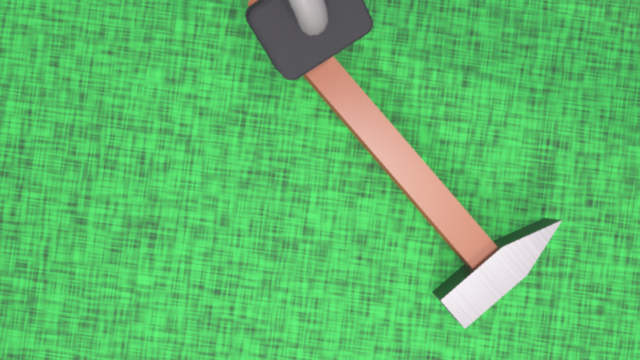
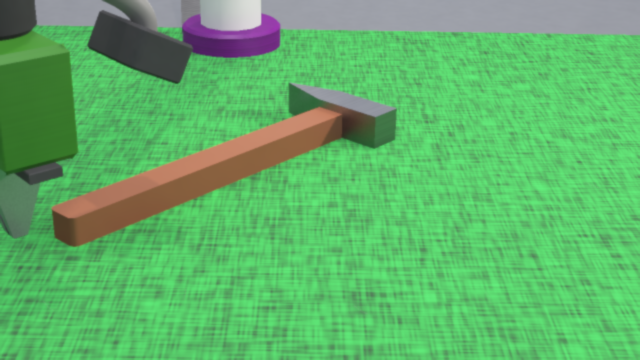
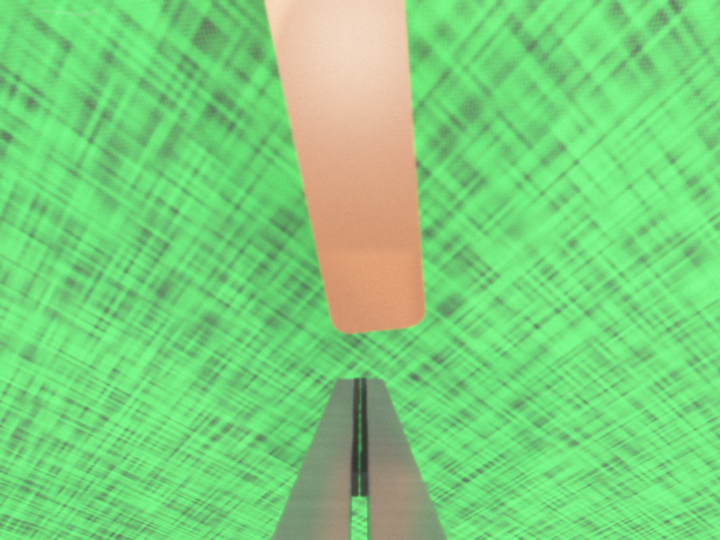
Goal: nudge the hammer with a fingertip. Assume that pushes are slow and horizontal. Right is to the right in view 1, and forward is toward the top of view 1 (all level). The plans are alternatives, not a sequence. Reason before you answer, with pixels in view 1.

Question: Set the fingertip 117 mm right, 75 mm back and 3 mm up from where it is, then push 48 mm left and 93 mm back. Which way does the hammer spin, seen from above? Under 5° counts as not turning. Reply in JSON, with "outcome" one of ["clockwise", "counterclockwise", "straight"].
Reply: Center of mass: (473, 252)
Path: (420, 73) to (349, 214)
Looking along the push, its line passes 85 mm right of the center of mass.
Pushing on the right turns it counterclockwise.
Answer: {"outcome": "counterclockwise"}

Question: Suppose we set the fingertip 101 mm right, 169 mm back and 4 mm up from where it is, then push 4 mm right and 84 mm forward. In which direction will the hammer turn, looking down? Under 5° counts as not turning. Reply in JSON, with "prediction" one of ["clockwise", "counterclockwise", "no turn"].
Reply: Center of mass: (473, 252)
Path: (396, 215) to (402, 88)
Looking along the push, its line passes 52 mm left of the center of mass.
Pushing on the left turns it clockwise.
Answer: {"prediction": "clockwise"}

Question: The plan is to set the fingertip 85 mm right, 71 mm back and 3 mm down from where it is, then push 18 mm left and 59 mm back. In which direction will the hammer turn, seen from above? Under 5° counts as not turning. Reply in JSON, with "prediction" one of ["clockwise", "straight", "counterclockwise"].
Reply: Center of mass: (473, 252)
Path: (371, 70) to (345, 157)
Looking along the push, its line passes 100 mm right of the center of mass.
Pushing on the right turns it counterclockwise.
Answer: {"prediction": "counterclockwise"}
